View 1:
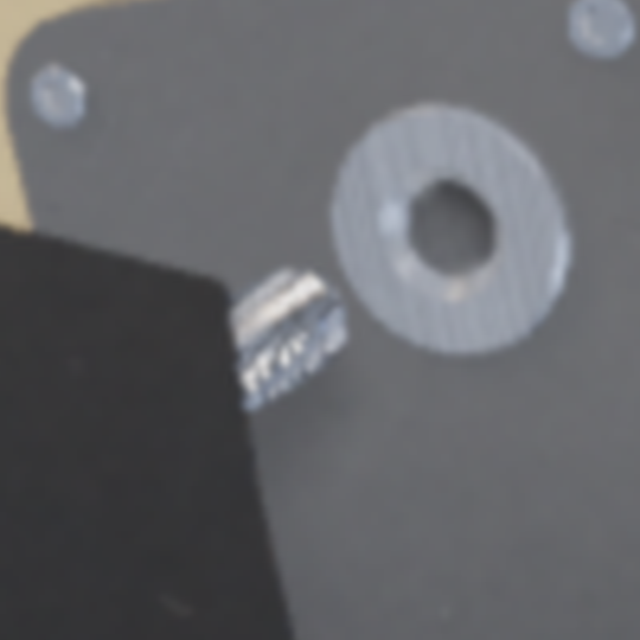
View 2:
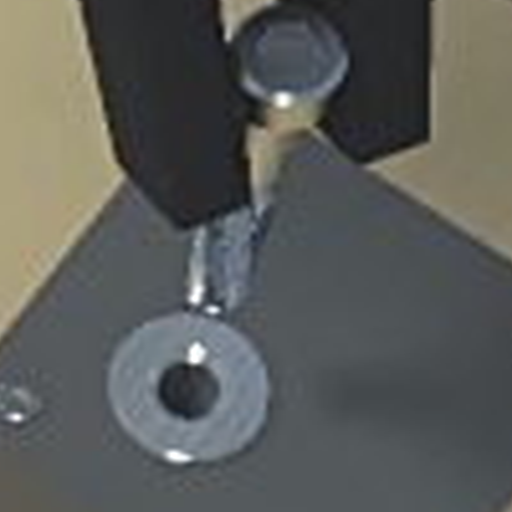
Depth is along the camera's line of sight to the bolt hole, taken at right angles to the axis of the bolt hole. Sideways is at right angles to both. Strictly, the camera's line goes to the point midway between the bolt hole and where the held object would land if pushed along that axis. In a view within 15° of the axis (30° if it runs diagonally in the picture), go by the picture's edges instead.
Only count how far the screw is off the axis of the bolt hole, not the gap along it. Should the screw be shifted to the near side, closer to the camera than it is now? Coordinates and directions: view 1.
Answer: No
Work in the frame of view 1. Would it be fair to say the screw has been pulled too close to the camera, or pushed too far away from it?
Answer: pulled
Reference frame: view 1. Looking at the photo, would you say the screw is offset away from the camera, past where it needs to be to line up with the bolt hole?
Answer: No
